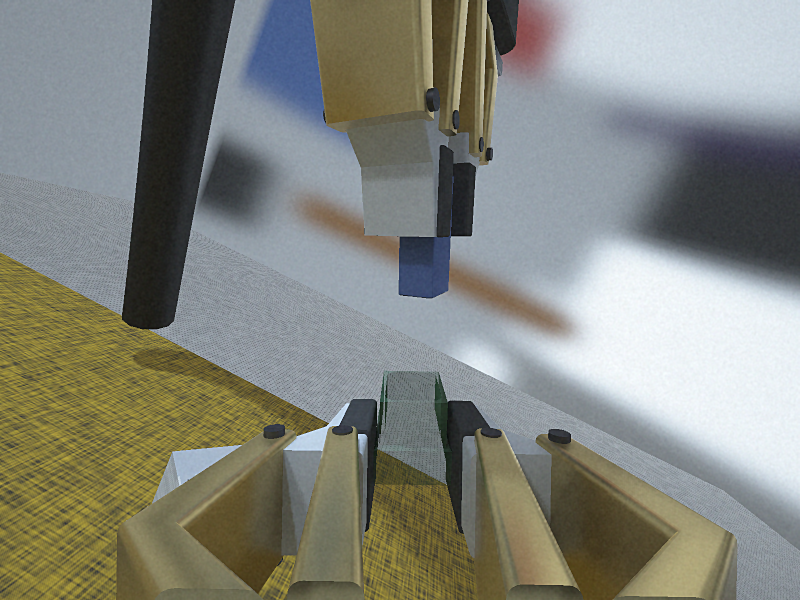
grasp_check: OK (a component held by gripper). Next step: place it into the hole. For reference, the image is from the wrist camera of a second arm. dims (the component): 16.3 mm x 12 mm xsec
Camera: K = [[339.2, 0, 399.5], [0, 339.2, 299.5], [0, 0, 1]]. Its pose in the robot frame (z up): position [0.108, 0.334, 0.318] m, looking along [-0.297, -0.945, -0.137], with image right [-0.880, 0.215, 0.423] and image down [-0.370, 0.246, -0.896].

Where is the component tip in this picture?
(424, 293)

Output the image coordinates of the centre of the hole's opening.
(412, 385)

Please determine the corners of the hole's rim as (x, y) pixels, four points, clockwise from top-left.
(387, 372), (435, 372), (442, 400), (384, 399)

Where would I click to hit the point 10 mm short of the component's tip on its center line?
(425, 263)

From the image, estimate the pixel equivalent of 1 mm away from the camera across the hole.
1.4

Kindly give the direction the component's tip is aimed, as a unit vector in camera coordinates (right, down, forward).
[-0.02, 0.98, 0.20]

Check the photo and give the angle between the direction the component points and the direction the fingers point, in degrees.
0.0

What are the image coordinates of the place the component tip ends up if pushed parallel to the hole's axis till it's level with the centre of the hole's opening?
(422, 365)

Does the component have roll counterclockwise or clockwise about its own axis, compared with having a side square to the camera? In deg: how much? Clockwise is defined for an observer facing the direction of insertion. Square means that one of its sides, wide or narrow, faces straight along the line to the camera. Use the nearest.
22.2° clockwise

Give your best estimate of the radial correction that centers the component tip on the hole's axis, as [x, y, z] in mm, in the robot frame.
[7.4, 15.3, -1.8]

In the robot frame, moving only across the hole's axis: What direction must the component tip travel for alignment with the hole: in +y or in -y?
+y

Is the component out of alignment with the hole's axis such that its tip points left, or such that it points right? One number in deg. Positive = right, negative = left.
-0.1

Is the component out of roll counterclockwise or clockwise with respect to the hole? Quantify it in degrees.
26.3° clockwise

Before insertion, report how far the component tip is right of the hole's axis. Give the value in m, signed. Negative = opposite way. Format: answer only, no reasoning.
0.0030

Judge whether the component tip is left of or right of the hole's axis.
Right

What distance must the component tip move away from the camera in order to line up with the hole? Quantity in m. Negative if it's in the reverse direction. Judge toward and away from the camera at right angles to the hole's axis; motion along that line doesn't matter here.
-0.0169

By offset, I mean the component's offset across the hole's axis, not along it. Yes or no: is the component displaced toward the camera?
No

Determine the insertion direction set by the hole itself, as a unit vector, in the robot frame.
[-0.40, 0.08, -0.91]

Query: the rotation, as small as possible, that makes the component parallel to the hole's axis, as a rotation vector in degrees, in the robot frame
[2, 0, -1]

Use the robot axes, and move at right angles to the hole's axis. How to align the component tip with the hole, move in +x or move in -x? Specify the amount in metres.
0.0074 m +x
